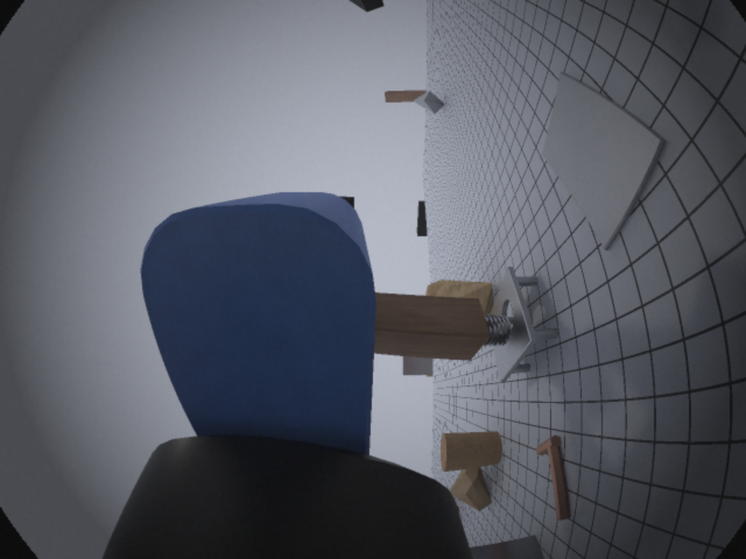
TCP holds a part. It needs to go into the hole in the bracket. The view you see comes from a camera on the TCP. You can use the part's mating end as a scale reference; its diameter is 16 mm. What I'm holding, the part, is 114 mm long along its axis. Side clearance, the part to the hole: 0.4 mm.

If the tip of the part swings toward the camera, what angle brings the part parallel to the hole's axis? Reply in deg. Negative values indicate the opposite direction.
13

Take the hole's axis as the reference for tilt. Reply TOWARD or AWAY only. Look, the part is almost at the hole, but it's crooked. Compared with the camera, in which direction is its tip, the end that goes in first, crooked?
AWAY

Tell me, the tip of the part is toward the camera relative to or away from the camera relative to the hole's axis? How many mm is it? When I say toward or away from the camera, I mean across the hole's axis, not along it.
away, 2 mm

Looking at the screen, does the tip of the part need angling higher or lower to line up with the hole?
Higher

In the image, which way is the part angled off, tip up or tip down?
Tip down

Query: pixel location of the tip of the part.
(503, 330)

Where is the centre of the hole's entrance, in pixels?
(507, 315)

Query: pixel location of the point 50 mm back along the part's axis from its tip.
(409, 326)

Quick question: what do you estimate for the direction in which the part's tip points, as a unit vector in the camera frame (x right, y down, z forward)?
[0.99, 0.11, 0.11]

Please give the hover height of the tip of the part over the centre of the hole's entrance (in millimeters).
2 mm

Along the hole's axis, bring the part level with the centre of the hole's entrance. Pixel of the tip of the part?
(506, 330)

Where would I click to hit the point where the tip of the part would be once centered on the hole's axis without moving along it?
(504, 316)
